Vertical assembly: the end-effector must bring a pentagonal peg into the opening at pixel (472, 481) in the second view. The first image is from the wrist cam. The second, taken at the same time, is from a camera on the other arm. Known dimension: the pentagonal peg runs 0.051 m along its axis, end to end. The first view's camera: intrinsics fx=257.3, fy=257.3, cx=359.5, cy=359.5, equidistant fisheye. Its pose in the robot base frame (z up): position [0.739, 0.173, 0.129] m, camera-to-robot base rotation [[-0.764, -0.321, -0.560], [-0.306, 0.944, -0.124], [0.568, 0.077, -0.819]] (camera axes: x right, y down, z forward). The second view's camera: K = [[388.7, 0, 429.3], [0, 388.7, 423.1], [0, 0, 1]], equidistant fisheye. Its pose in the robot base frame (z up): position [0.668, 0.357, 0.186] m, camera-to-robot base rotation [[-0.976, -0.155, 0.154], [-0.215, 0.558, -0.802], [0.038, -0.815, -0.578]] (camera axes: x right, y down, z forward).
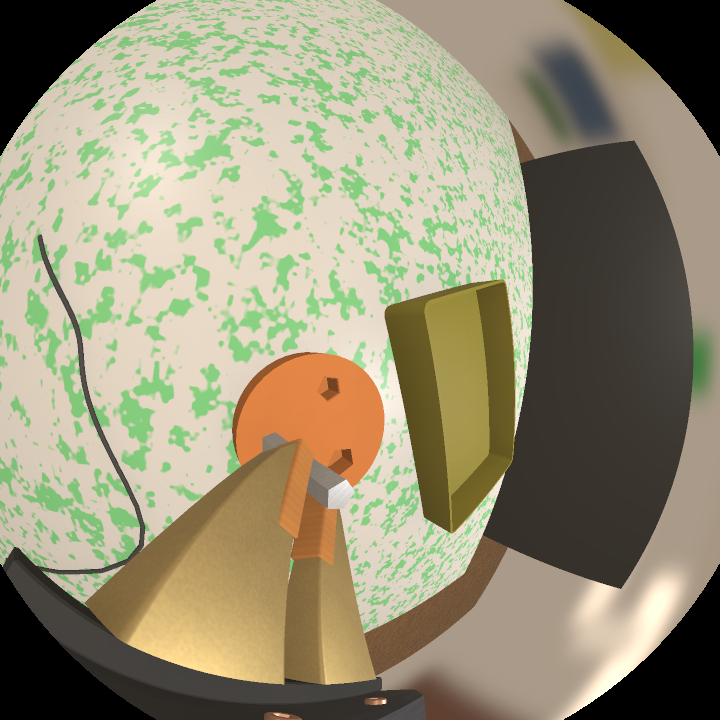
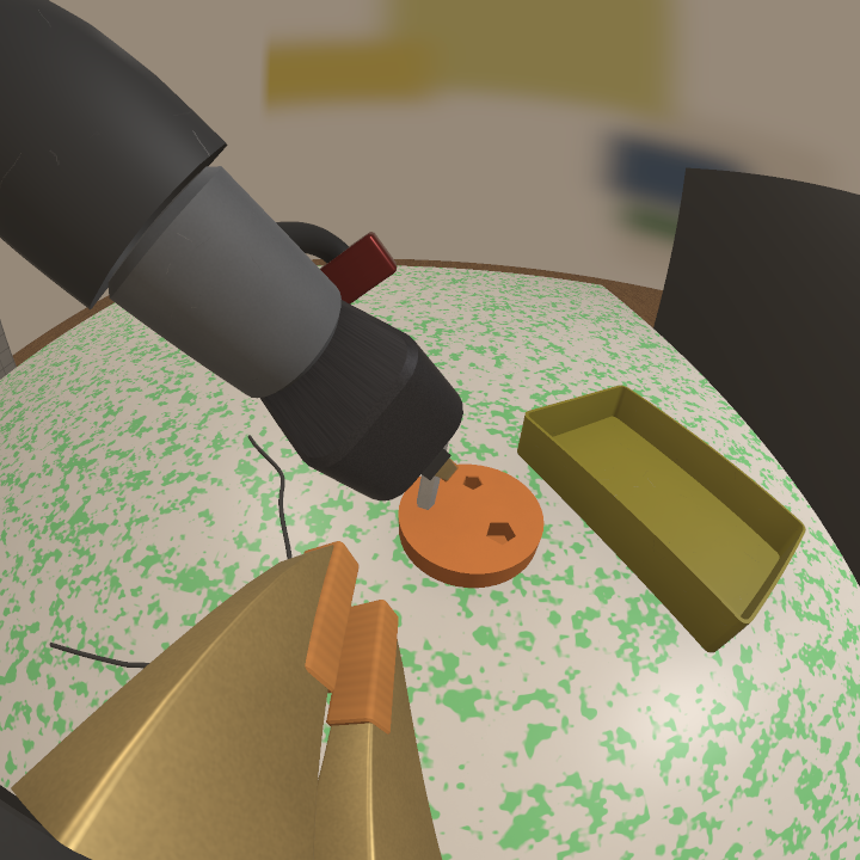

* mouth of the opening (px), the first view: [329, 388]
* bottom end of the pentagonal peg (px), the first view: [271, 443]
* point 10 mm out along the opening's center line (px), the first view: [339, 392]
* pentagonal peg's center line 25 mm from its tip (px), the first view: [297, 464]
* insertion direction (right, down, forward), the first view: [-0.57, -0.08, 0.82]
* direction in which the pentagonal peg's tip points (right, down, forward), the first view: [-0.66, -0.05, 0.75]
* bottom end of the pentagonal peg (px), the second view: [424, 503]
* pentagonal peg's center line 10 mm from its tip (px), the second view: [427, 490]
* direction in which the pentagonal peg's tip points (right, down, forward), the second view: [-0.15, 0.83, 0.54]
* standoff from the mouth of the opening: 6.9 mm
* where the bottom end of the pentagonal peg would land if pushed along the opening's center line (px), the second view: [424, 511]
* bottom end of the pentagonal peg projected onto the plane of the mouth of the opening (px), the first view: [267, 438]
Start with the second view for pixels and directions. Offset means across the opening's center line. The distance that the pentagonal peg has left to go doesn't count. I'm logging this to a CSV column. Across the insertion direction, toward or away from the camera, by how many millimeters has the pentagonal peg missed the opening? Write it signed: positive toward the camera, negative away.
29.3
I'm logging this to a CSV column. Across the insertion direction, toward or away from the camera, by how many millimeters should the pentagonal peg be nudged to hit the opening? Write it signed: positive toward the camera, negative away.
-29.3
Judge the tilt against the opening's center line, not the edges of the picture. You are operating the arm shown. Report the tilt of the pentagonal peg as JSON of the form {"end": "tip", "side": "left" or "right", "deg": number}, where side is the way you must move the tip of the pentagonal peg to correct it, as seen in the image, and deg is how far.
{"end": "tip", "side": "right", "deg": 6}
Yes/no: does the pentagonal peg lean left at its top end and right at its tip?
no
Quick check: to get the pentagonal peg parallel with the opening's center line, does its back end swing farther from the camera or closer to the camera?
closer
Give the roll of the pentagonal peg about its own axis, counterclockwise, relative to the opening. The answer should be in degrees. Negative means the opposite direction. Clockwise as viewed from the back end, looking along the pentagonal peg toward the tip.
21
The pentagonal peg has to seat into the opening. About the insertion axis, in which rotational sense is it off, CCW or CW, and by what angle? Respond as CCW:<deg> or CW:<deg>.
CCW:21
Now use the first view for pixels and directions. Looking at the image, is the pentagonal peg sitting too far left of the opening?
Yes
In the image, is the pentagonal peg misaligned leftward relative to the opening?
Yes
